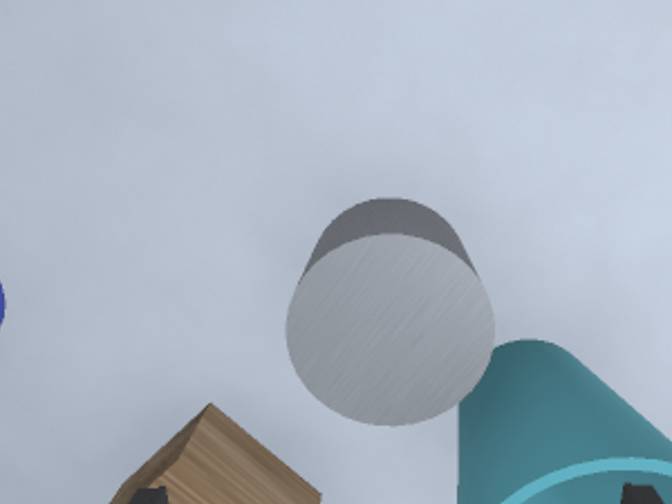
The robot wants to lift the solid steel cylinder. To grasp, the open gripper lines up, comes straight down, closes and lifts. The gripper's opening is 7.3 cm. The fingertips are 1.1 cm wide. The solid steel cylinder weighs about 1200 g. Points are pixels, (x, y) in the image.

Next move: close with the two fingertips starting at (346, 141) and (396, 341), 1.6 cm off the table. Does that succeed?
No.
